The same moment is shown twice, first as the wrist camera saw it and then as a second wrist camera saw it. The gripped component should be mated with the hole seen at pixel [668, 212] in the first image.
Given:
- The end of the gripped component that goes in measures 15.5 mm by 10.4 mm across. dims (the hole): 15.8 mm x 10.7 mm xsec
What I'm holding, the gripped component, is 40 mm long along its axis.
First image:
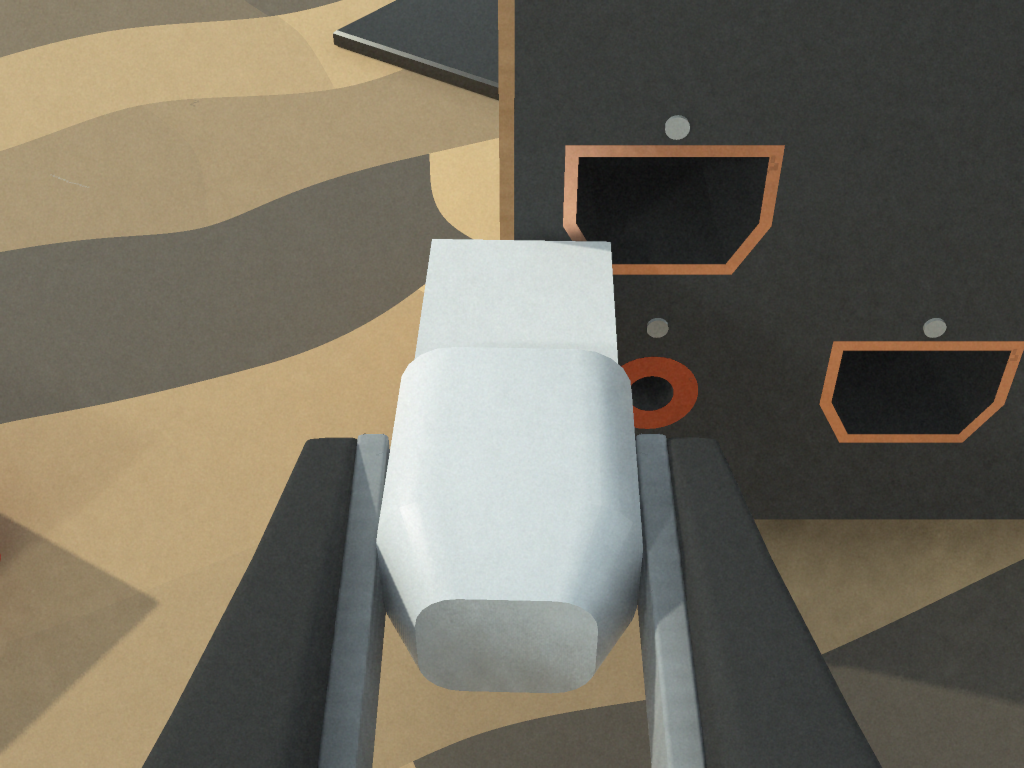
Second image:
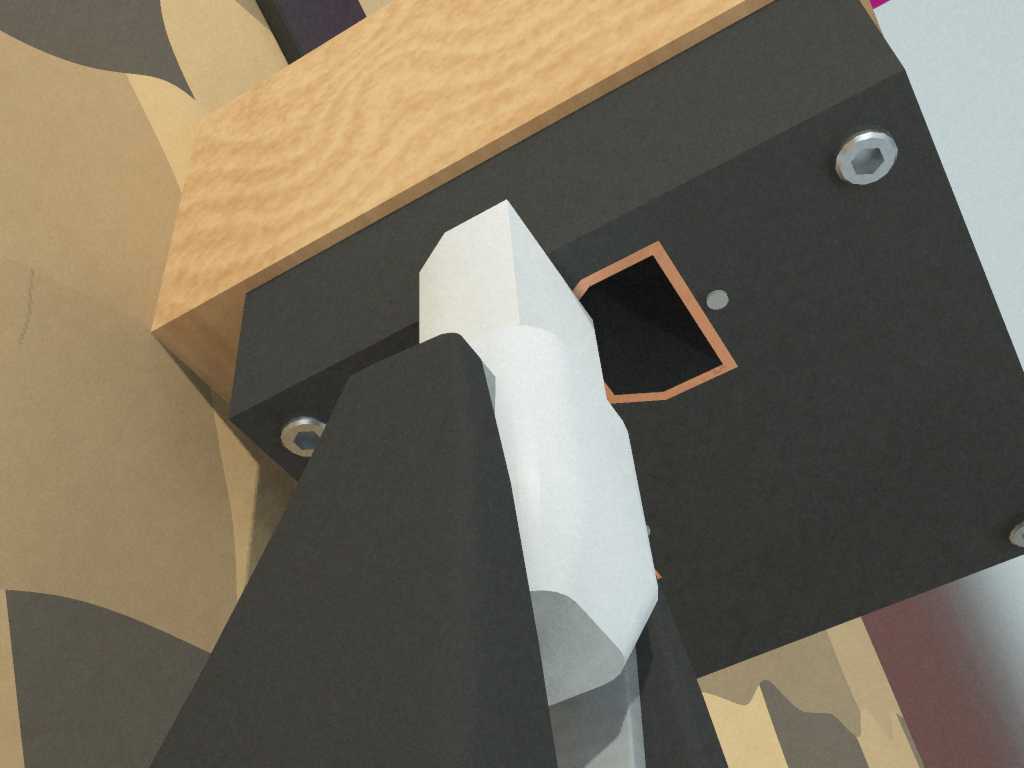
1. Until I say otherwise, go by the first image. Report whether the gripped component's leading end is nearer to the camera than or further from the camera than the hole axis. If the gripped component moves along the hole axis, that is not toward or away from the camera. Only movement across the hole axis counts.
Further
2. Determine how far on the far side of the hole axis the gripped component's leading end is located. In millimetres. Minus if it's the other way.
6.0
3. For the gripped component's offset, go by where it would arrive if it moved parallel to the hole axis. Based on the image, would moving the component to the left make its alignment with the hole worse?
Yes
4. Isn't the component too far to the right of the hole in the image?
No
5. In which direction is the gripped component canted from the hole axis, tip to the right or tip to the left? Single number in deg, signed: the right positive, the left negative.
1.7
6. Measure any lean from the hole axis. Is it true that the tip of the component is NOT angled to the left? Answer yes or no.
yes
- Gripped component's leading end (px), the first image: (520, 287)
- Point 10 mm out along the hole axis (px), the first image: (681, 279)
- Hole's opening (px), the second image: (638, 336)
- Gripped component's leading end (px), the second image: (501, 286)
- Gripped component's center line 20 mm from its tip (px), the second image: (515, 441)
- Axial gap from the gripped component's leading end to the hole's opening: 0.4 mm
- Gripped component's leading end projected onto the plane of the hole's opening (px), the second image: (500, 284)
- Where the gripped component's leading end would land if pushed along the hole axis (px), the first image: (520, 284)
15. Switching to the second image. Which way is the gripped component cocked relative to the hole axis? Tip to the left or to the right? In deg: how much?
0.7° right
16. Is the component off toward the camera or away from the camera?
toward the camera
